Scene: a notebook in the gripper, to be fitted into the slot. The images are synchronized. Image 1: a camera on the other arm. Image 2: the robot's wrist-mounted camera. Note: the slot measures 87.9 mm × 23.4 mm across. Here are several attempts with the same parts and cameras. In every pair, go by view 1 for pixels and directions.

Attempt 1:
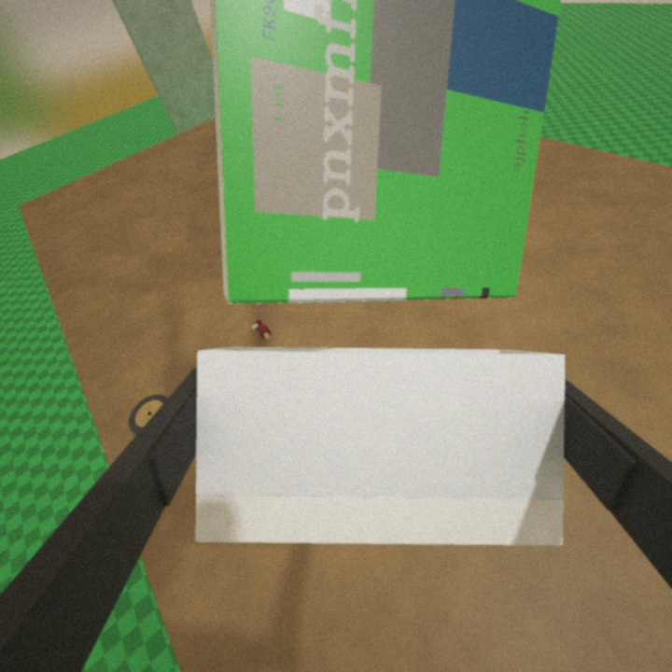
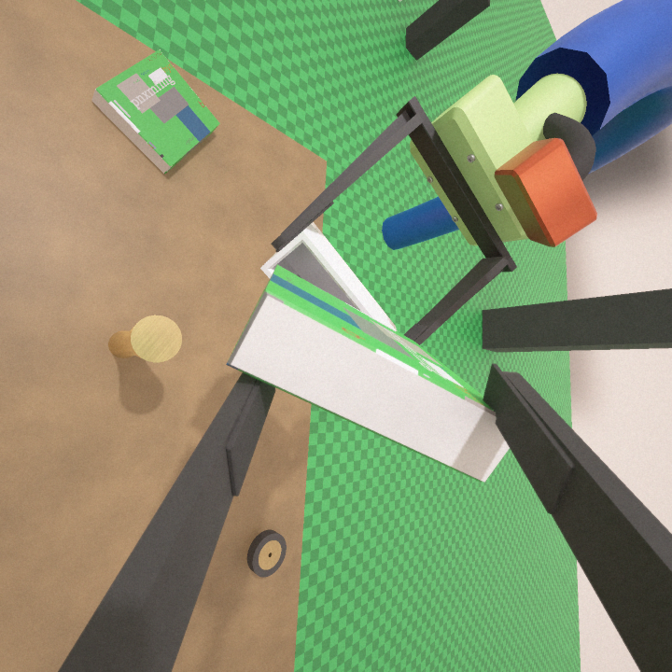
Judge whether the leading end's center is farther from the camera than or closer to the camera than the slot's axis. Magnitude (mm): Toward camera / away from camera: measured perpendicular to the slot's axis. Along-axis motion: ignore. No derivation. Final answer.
3.1 mm closer

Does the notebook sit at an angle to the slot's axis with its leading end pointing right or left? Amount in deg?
3° left

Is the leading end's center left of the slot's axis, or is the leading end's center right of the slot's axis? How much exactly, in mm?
0.6 mm right

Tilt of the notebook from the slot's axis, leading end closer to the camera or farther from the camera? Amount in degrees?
13° farther
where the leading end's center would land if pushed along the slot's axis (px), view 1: (376, 350)

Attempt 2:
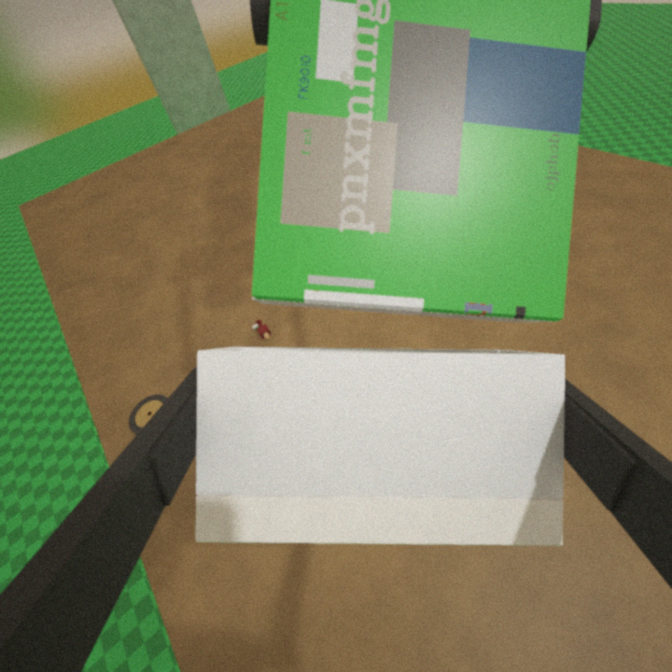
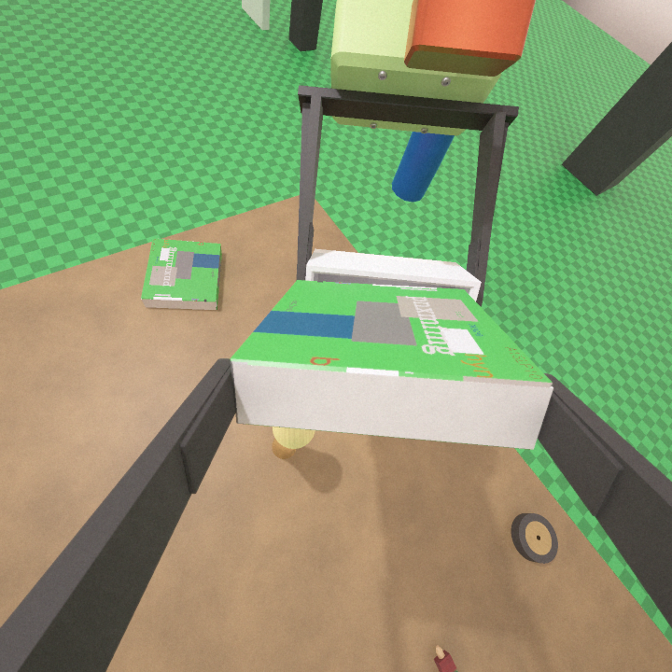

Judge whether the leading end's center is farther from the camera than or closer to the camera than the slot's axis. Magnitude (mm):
0.2 mm closer

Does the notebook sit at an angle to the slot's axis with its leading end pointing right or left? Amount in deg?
4° left

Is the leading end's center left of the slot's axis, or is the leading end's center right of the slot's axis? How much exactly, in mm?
8.1 mm right

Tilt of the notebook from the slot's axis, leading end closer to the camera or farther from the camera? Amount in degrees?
1° farther
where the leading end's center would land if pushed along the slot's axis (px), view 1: (401, 350)

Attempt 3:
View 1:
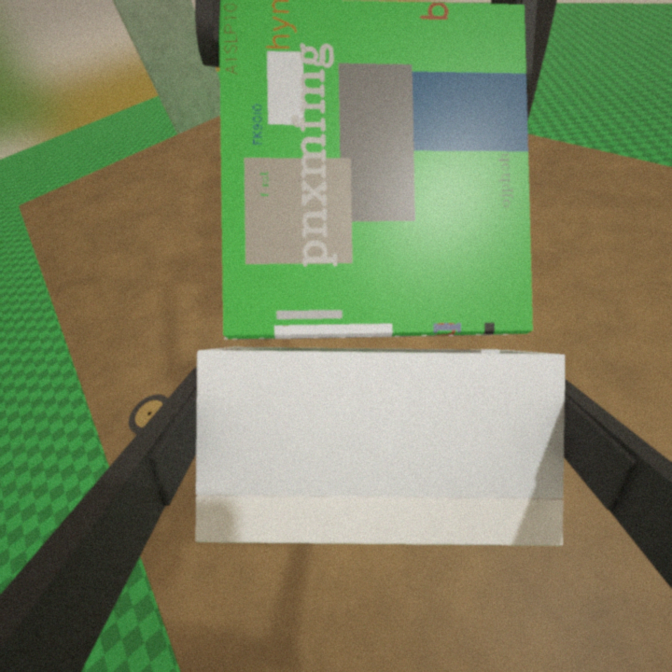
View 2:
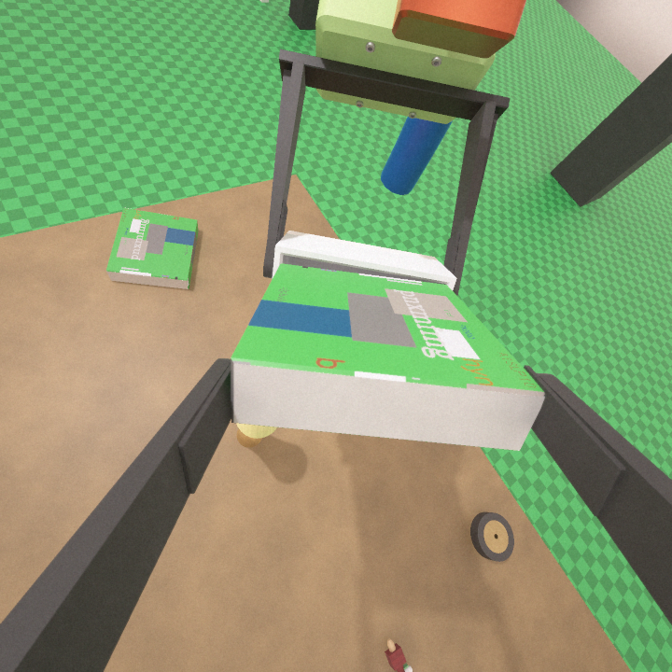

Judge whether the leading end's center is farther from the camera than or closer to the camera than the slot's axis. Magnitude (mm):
0.1 mm farther

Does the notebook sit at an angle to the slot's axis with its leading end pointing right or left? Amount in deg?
2° right

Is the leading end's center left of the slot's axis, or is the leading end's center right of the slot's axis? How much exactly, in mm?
0.1 mm right

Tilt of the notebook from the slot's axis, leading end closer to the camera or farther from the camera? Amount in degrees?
1° closer
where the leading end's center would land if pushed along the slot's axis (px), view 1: (374, 350)

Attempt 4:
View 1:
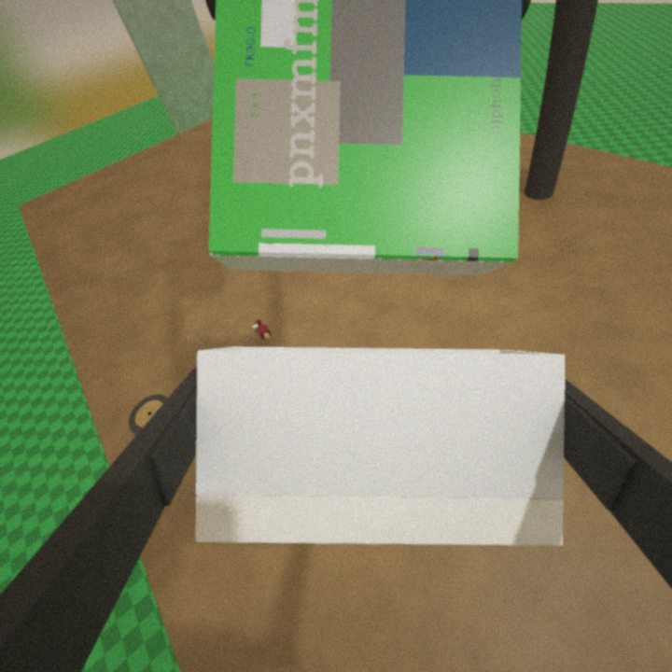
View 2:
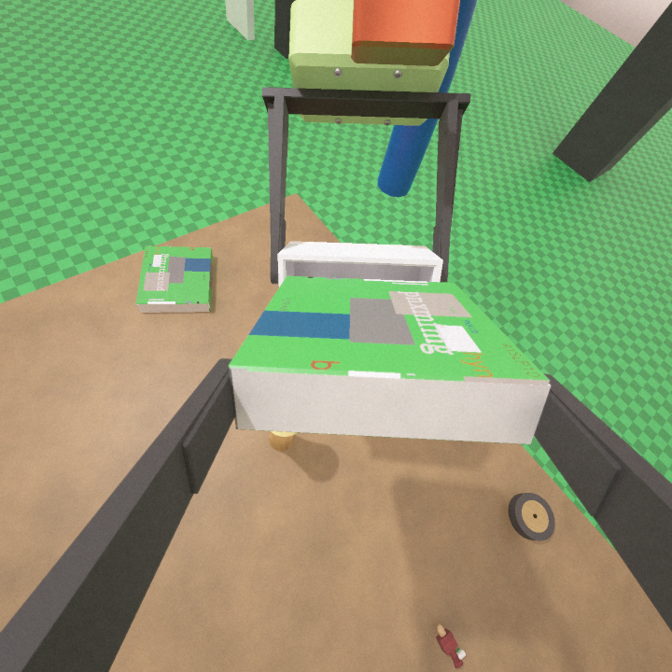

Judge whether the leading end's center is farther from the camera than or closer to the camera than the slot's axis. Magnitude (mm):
0.5 mm farther

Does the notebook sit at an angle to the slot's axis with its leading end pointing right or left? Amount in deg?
1° left

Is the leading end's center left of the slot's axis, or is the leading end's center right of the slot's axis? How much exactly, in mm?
4.6 mm left

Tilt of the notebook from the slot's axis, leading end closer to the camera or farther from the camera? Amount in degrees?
1° closer
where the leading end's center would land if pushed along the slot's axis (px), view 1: (359, 349)

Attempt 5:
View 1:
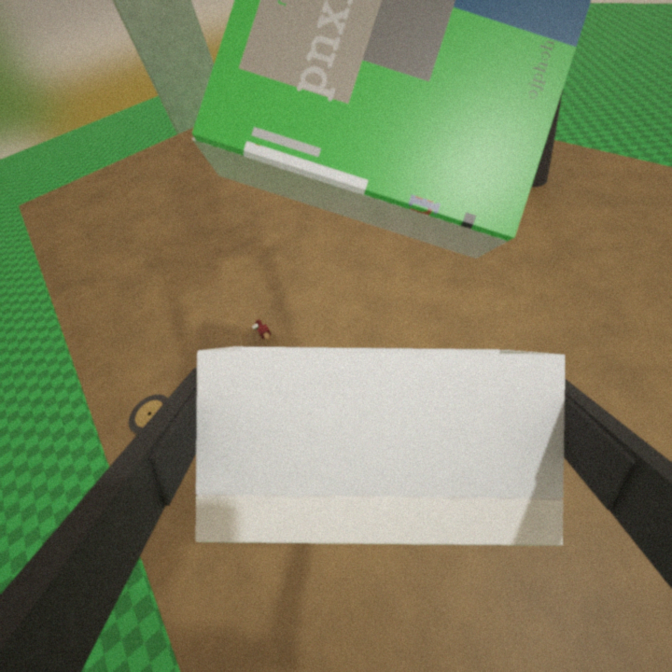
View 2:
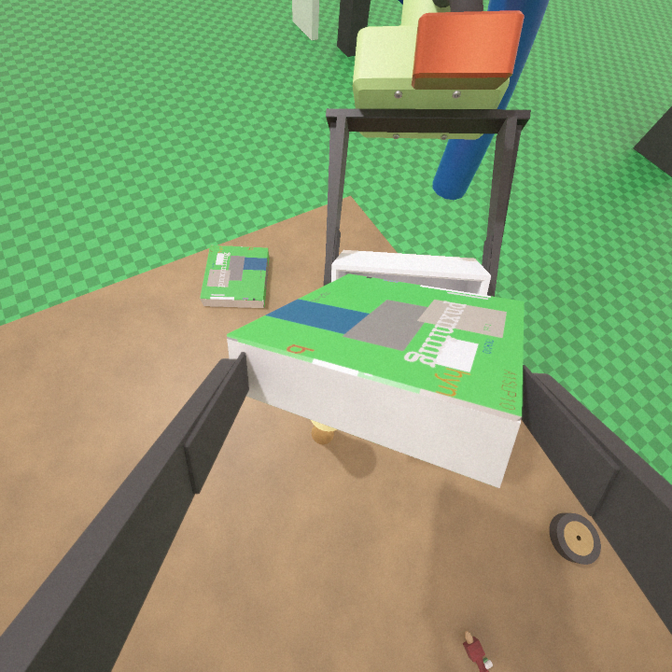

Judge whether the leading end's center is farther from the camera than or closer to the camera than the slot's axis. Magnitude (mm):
8.2 mm closer

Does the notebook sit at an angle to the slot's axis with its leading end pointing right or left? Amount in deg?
17° left

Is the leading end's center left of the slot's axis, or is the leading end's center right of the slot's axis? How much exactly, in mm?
7.6 mm left
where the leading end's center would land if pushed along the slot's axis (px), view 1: (348, 351)

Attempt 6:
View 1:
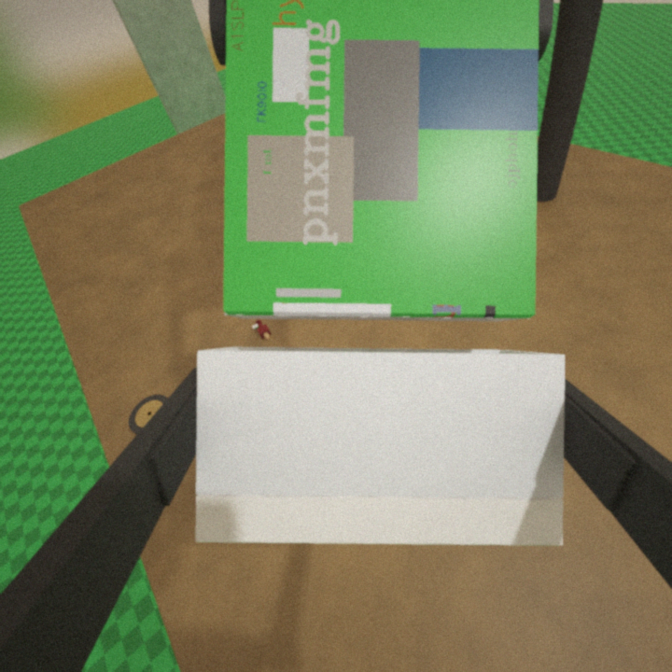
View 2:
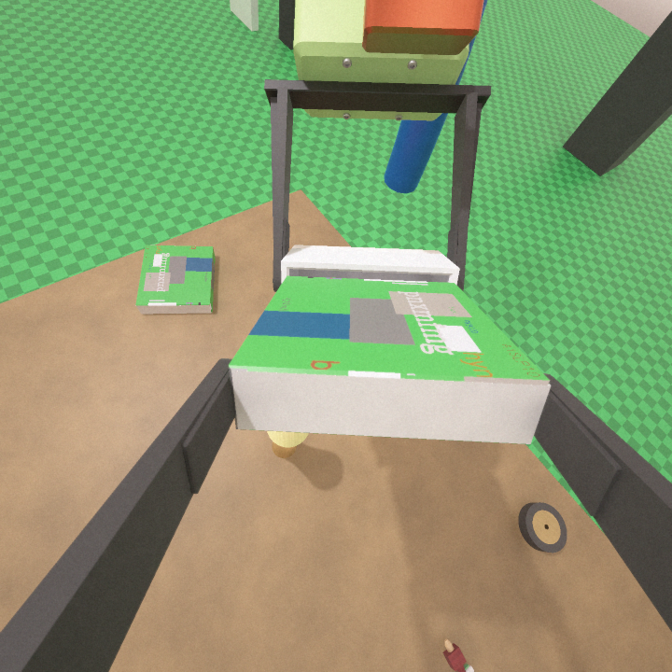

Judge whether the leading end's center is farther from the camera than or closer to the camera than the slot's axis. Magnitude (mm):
0.0 mm

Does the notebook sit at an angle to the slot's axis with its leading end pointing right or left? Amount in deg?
0°

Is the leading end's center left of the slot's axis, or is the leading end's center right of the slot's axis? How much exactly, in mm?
0.0 mm

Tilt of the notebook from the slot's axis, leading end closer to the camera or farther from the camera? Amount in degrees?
0°
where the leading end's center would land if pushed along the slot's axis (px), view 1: (374, 350)
